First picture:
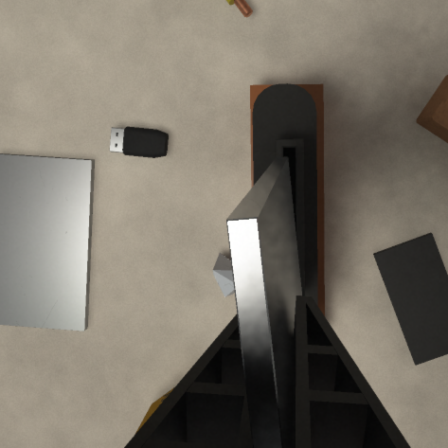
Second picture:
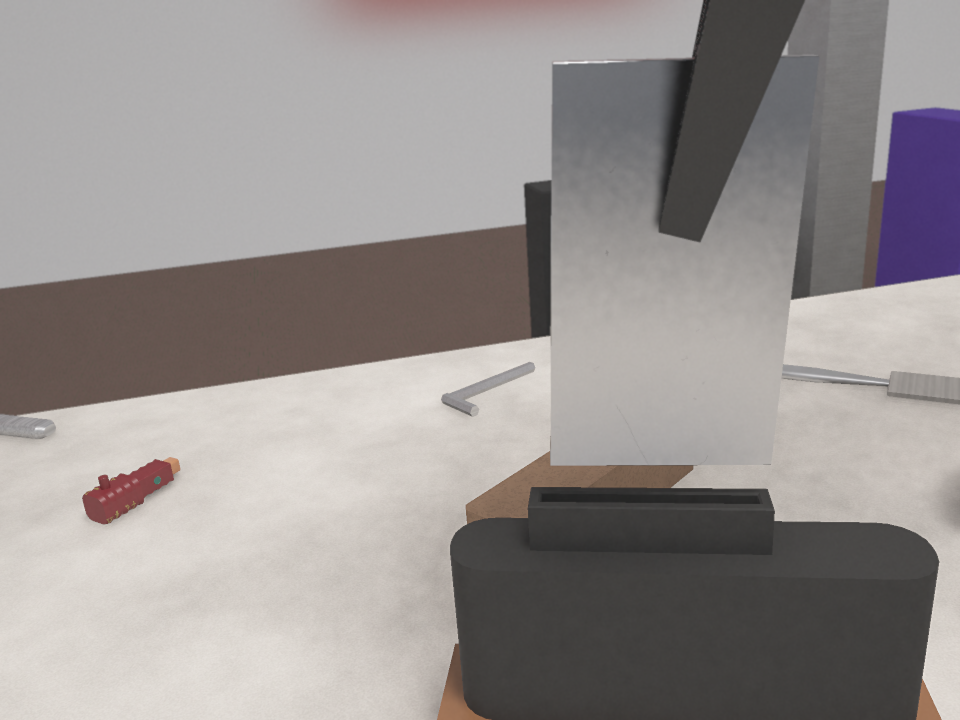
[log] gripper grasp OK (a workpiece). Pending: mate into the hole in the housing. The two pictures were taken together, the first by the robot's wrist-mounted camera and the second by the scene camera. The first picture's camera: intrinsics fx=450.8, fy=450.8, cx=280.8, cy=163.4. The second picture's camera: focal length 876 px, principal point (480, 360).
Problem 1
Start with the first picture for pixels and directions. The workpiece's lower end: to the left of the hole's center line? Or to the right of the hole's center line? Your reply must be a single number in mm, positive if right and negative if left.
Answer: 0

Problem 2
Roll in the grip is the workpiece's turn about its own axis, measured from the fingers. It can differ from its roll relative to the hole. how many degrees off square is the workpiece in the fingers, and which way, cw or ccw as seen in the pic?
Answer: 9.1° ccw

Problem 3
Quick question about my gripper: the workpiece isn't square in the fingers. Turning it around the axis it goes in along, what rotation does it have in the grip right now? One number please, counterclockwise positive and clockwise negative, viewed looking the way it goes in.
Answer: 9.1°

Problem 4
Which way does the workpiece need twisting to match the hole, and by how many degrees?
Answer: Clockwise, 5.3°

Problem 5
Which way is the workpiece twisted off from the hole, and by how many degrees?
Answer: Counterclockwise, 5.3°

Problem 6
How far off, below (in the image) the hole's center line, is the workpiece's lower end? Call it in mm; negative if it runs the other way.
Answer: 3

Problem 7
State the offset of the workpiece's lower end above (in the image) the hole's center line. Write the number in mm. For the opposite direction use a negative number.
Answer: -3

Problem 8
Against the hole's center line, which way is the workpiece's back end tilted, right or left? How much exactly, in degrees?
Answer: 1.2° left

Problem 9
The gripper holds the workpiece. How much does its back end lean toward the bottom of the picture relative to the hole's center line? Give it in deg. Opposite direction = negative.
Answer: 2.6

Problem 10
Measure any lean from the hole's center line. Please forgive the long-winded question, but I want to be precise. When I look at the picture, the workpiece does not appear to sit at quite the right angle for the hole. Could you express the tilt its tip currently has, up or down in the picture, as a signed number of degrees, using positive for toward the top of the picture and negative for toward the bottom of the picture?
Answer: +2.6°
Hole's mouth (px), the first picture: (290, 222)
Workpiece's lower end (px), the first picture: (290, 236)
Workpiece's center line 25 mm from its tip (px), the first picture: (287, 258)
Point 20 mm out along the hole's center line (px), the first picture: (289, 234)
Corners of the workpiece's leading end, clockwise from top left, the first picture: (276, 157), (288, 156), (304, 312), (292, 313)
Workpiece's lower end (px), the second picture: (659, 461)
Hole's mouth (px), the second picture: (647, 497)
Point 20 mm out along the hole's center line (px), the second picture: (647, 426)
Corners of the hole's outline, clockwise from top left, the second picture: (541, 491), (757, 493), (760, 503), (539, 500)
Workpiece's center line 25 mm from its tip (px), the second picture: (664, 370)
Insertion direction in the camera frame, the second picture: [0.07, 0.93, 0.37]
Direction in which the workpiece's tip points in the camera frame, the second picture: [0.03, 0.92, 0.39]
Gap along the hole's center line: 10 mm
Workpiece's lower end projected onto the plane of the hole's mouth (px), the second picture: (658, 496)
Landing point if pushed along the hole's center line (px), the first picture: (290, 230)

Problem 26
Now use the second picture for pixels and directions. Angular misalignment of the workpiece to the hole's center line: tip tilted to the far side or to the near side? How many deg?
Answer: 1.1° to the far side

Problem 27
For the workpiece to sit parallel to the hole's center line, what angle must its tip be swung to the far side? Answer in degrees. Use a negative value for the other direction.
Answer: -1.1
